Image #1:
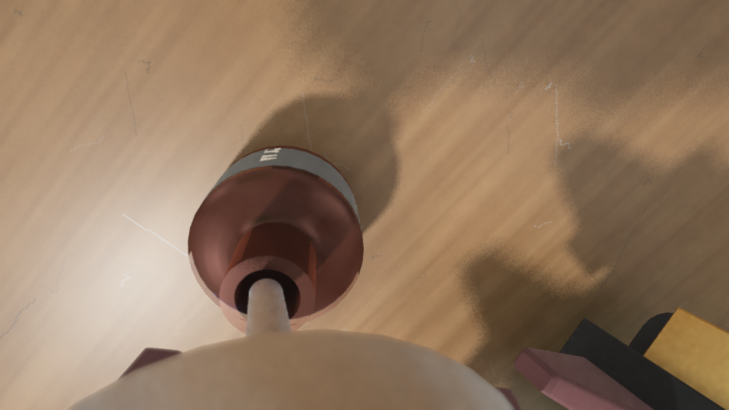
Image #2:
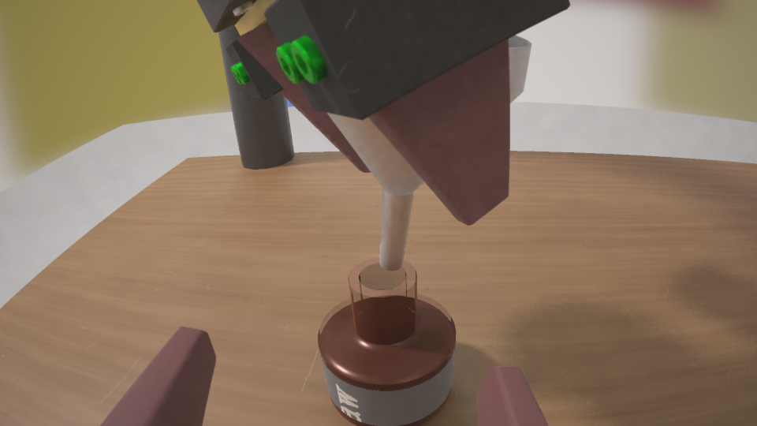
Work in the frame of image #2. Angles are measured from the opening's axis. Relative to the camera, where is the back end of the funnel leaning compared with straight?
Toward the camera

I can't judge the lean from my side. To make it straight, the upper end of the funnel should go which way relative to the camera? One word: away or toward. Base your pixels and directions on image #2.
away

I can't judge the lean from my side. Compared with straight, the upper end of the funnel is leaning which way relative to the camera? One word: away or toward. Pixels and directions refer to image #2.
toward

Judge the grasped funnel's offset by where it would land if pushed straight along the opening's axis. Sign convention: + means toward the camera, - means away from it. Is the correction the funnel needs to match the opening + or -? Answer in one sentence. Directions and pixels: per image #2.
The correction is +.

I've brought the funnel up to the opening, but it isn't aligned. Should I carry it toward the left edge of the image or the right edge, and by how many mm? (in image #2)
The left edge, 2.7 mm

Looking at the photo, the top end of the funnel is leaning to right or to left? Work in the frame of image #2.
right

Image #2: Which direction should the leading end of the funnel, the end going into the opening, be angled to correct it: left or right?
right
